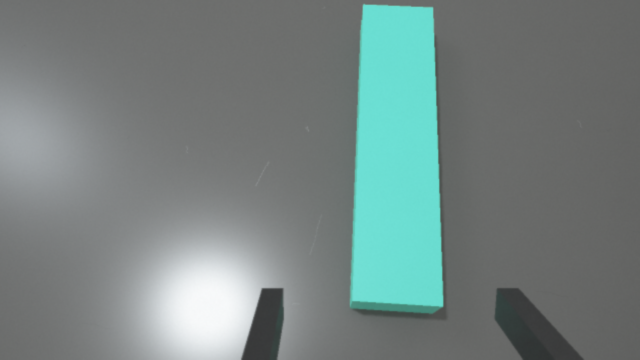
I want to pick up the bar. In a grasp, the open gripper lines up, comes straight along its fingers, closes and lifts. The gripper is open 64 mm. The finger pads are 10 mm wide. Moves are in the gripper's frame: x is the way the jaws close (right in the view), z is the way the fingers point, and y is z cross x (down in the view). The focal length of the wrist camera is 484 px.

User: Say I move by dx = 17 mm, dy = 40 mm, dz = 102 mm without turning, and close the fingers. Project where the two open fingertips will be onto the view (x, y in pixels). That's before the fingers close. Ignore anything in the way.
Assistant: [332, 284] and [454, 284]

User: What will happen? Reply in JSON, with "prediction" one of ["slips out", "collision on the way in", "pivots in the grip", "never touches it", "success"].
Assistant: {"prediction": "success"}

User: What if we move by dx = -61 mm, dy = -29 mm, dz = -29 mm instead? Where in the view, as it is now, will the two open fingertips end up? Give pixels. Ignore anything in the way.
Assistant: [8, 245] and [282, 244]

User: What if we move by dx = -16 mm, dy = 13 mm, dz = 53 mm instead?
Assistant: [256, 273] and [409, 273]

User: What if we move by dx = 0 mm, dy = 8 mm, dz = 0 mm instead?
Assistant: [284, 327] and [492, 327]

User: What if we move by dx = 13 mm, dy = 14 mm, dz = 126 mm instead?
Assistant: [325, 222] and [439, 222]

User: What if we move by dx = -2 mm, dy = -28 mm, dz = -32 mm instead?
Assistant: [260, 253] and [543, 252]

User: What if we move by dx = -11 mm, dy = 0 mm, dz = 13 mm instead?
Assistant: [253, 284] and [447, 284]
